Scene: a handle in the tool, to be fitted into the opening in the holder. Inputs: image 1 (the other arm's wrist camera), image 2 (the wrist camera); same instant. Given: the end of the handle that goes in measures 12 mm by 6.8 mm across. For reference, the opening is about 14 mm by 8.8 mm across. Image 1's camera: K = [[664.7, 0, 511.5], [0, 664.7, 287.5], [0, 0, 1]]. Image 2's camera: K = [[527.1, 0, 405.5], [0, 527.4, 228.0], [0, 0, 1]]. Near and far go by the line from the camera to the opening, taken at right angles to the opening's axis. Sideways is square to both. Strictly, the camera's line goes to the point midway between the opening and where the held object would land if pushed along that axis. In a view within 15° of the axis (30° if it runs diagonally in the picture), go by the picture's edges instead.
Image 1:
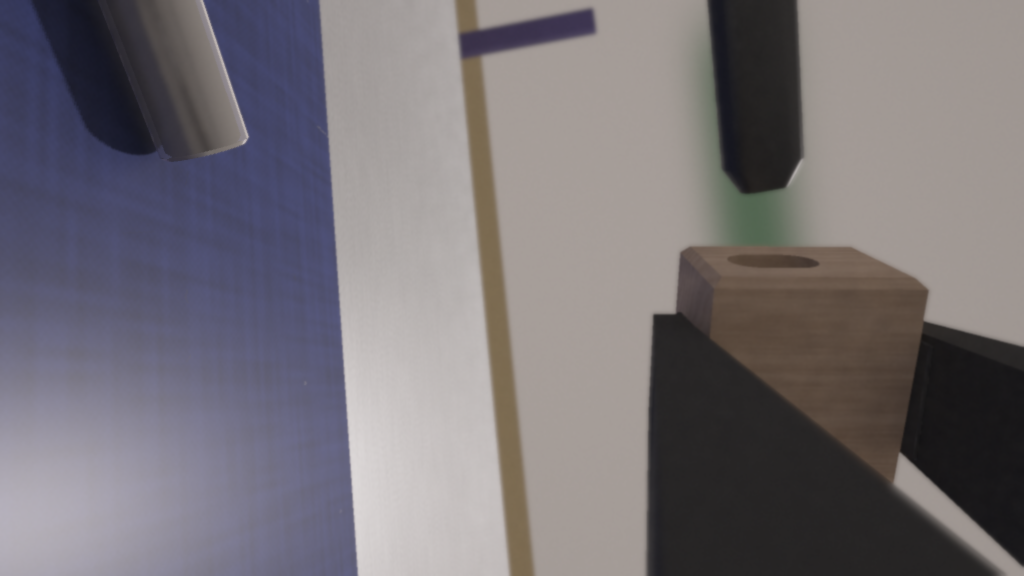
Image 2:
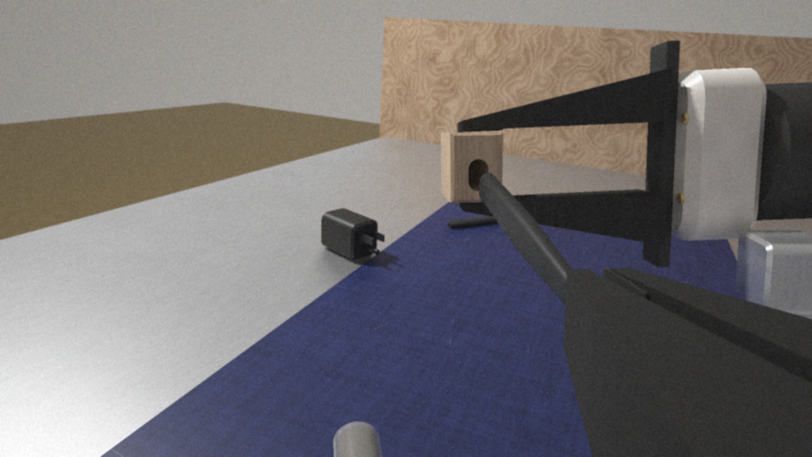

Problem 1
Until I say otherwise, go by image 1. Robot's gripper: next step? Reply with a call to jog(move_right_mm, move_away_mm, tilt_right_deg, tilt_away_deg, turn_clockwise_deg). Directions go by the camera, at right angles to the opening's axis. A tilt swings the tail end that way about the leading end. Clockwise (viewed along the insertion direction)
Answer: jog(2.4, 2.0, 9, 6, 0)
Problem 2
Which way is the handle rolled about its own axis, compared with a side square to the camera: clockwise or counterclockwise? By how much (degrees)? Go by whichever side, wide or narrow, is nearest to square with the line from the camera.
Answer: 18° counterclockwise
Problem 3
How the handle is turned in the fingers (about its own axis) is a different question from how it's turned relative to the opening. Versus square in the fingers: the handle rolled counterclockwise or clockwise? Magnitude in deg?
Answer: 0°
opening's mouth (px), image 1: (772, 261)
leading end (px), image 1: (763, 188)
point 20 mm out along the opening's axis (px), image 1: (787, 131)
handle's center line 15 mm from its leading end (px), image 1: (757, 87)
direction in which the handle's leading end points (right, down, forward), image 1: [0.18, 0.93, 0.32]
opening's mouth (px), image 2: (478, 175)
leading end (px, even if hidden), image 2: (485, 184)
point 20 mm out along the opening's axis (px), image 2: (486, 179)
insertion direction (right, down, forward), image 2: [-0.03, -0.18, 0.98]
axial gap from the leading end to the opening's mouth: 12 mm
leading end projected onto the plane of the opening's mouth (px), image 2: (480, 181)
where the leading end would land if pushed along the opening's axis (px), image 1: (756, 262)
